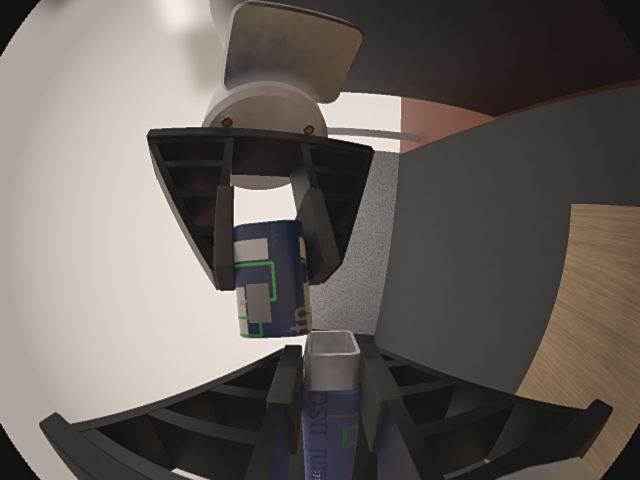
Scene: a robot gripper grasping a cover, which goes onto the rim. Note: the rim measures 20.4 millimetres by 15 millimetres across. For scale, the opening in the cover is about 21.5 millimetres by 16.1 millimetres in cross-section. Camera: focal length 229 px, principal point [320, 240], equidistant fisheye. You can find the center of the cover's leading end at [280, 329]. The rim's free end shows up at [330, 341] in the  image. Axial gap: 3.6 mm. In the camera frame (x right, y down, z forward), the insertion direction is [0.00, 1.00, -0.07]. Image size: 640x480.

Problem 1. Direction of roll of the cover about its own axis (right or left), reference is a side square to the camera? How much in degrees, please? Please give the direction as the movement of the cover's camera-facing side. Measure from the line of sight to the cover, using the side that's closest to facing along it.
Left, 10°
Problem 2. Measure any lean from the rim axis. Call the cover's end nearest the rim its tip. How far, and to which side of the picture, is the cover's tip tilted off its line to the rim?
5° to the right
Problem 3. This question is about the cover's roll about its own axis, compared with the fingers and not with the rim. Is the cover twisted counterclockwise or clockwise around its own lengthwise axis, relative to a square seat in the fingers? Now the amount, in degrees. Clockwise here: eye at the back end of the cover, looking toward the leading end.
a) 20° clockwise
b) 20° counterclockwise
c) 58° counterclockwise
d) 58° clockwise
a
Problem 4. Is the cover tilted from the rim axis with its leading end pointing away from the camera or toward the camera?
Toward
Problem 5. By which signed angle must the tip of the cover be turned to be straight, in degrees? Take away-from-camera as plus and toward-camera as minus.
+8°
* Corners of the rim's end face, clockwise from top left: [307, 330], [351, 330], [361, 354], [303, 355]
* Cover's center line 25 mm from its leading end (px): [273, 247]
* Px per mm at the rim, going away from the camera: 1.2
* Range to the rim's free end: 7.1 cm
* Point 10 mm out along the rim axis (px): [331, 309]
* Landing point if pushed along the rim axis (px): [280, 340]
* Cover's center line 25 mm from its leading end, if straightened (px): [279, 246]
